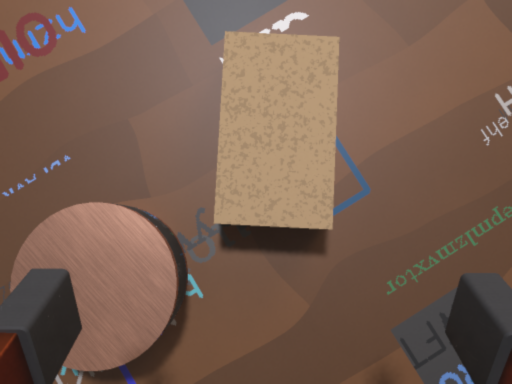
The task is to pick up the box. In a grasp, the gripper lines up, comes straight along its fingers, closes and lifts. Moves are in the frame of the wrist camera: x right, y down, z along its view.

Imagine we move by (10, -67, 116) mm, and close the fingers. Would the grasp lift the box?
Yes.
